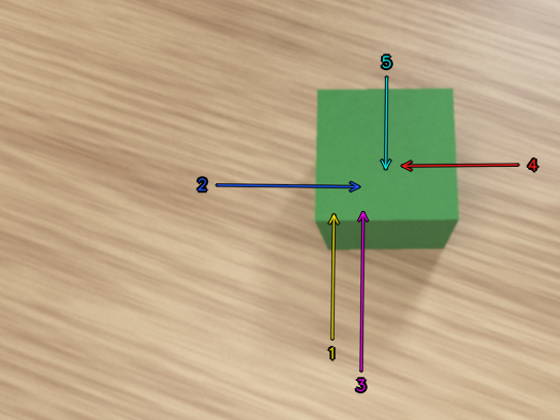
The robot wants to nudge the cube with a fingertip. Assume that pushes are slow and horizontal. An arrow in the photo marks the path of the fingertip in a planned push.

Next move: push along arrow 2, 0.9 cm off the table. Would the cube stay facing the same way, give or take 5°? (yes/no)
yes

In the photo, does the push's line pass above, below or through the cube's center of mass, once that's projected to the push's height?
Through it

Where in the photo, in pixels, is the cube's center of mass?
(385, 175)

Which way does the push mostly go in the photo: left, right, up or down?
right
